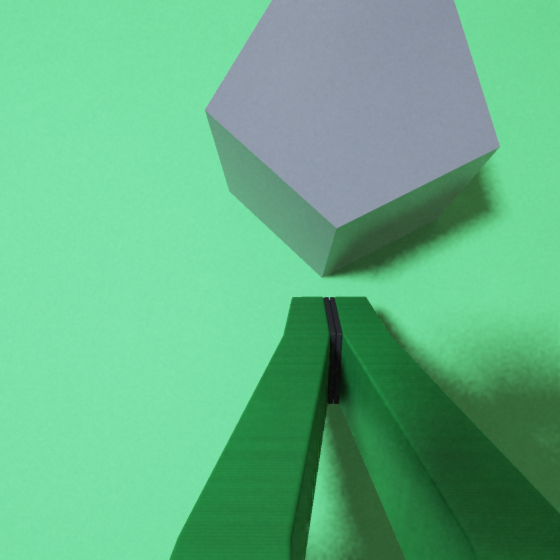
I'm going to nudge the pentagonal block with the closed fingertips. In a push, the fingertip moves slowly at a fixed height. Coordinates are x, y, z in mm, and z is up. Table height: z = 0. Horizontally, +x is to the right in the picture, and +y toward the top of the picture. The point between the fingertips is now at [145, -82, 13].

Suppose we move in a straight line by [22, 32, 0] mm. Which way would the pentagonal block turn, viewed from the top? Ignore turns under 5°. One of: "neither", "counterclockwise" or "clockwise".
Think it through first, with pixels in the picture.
The push goes from [328, 329] to [408, 211].
In the picture, it goes mostly up.
The center of mass is at [343, 138]. Projected to the push's height, it's at [340, 153].
The push's line passes right of the center of mass.
Pushing up, right of the center of mass, turns it counterclockwise.
Answer: counterclockwise
